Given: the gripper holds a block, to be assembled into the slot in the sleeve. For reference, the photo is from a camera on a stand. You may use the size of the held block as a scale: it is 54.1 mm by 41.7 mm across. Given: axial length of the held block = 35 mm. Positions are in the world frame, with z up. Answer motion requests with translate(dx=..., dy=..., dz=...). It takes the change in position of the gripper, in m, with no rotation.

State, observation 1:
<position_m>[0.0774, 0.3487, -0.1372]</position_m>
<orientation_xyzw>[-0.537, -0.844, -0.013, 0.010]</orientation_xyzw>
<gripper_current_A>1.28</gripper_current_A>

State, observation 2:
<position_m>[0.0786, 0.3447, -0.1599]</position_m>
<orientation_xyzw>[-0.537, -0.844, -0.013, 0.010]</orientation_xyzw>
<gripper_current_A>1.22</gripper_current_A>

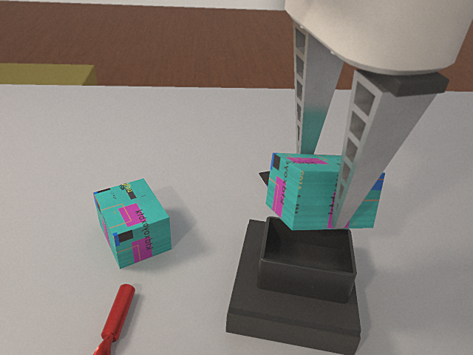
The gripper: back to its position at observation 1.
translate(dx=-0.0012, dy=0.0040, dz=0.0227)
